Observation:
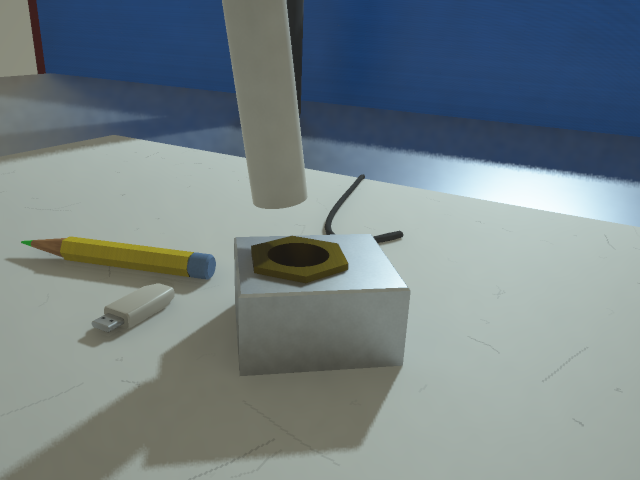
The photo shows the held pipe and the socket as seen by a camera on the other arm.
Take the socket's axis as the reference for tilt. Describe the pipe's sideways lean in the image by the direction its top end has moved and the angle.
Left, 8°
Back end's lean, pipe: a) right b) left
b
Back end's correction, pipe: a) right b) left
a
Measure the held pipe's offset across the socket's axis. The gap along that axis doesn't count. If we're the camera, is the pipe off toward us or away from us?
away from us
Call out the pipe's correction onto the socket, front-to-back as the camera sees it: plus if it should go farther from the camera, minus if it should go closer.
-20.7 mm
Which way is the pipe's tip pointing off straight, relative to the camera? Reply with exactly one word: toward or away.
away
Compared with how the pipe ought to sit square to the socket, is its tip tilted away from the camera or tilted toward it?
Away from the camera
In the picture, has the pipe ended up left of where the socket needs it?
Yes
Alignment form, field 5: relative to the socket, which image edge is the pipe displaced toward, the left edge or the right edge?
Left edge
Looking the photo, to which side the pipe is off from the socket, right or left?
Left
